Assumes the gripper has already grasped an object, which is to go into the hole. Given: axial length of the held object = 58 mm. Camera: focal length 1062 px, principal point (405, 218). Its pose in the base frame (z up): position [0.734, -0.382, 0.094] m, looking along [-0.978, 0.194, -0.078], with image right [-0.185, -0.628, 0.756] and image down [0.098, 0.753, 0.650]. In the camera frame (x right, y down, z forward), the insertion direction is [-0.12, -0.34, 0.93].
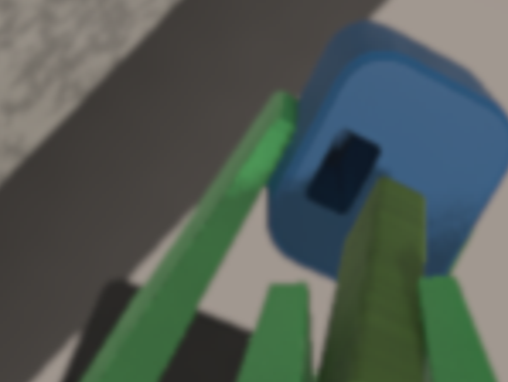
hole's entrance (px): (343, 172)
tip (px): (384, 223)
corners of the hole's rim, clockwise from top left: (340, 125), (385, 147), (345, 218), (301, 197)
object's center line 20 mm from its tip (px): (378, 279)
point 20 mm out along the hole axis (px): (353, 219)
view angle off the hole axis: 18°
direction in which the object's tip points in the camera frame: [0.02, -0.32, 0.95]
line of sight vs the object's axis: 19°
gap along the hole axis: 16 mm
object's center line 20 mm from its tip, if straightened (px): (402, 283)
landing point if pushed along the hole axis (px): (372, 184)
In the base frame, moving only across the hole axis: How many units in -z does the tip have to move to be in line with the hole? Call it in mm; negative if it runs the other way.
4
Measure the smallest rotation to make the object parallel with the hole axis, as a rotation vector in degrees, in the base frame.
[2, -7, -4]
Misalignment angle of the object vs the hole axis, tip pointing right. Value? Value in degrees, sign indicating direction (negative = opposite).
8
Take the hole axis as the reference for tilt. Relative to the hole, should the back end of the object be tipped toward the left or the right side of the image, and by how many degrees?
Toward the right side, 8 degrees
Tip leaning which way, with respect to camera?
Away from the camera.
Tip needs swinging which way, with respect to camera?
Toward the camera.
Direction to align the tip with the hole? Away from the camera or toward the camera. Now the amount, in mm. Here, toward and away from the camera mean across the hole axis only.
toward, 3 mm
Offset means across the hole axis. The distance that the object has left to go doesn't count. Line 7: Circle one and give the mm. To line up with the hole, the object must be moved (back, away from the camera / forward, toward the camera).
Forward, toward the camera, 3 mm
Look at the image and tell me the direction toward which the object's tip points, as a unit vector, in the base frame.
[-0.96, -0.07, -0.27]
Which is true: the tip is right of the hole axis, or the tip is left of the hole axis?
right
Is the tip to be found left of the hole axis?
no
